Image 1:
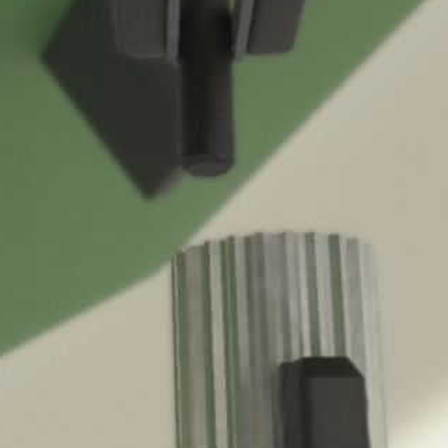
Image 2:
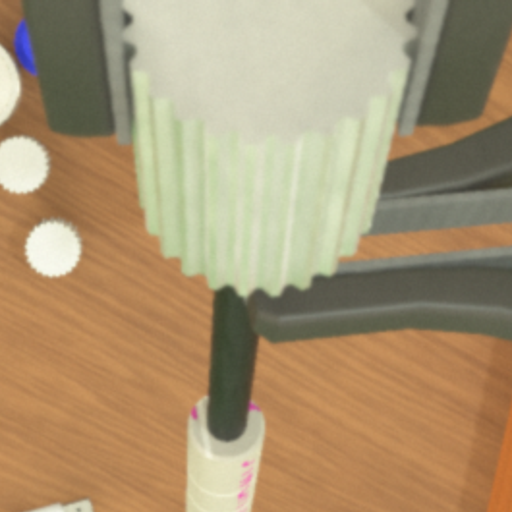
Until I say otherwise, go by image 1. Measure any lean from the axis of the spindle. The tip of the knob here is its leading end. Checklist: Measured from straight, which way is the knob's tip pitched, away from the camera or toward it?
The tip is pitched 2° toward the camera.
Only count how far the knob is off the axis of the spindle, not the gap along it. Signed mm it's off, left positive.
-6.4 mm
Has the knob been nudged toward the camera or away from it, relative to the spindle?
Away from it
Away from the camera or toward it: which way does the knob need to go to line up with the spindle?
toward
